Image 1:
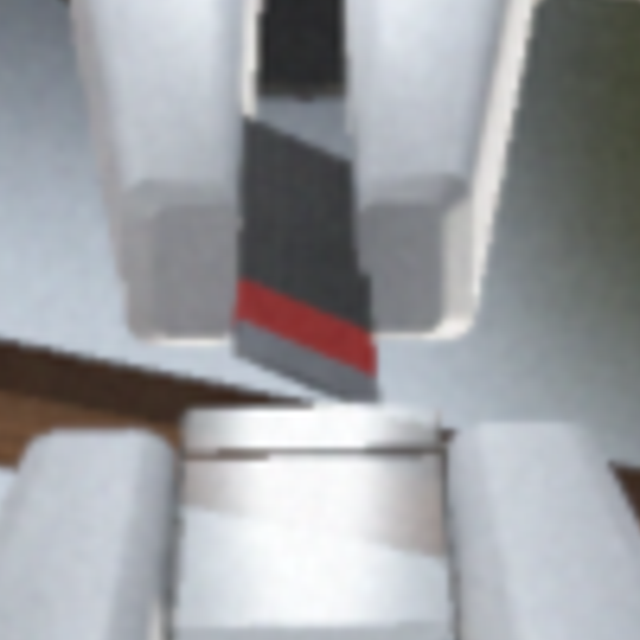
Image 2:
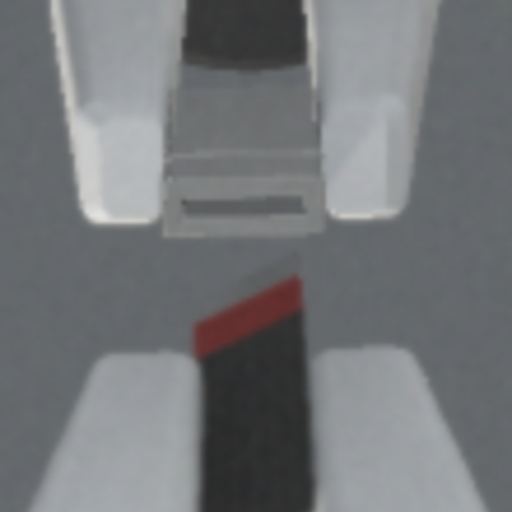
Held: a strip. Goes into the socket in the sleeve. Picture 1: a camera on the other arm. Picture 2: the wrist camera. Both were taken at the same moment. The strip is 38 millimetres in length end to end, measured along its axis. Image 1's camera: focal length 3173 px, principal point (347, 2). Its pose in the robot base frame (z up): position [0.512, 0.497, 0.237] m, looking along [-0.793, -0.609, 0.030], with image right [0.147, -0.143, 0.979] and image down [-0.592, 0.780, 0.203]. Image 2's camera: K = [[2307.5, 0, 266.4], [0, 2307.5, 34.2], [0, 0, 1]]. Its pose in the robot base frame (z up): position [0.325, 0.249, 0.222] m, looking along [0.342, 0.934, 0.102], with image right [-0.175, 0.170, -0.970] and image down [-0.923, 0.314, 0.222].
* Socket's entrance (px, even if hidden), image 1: (312, 449)
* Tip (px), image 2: (247, 280)
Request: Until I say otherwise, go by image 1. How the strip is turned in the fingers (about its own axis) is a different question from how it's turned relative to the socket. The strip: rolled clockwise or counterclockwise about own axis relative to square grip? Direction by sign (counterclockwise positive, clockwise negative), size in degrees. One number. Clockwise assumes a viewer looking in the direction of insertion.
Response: 26
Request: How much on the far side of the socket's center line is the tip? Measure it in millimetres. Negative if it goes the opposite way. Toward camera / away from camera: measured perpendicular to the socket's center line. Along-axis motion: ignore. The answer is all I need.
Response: 1.3
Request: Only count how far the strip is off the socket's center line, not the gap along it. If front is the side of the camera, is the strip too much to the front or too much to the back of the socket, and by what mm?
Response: Too much to the back, 1.3 mm.
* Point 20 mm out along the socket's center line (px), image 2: (242, 311)
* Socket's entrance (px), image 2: (243, 207)
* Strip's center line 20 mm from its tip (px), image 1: (304, 245)
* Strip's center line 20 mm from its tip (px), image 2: (249, 399)
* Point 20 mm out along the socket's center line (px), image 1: (311, 297)
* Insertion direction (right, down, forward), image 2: [-0.01, -0.28, 0.96]
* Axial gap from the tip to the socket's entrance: 11.3 mm
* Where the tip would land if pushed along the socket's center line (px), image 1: (307, 474)
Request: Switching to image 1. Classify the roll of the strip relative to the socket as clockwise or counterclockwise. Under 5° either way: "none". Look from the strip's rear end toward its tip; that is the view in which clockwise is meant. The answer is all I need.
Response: Counterclockwise
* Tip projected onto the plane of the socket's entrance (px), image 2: (247, 223)
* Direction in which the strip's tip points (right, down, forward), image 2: [-0.02, -0.28, 0.96]
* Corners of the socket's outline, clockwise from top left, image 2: (182, 199), (303, 197), (303, 215), (183, 218)
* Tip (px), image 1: (307, 382)
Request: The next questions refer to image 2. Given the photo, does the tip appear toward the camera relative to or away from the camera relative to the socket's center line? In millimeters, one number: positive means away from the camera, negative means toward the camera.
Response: 1.3
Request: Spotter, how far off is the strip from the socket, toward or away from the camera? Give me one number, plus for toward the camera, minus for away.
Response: -1.3 mm
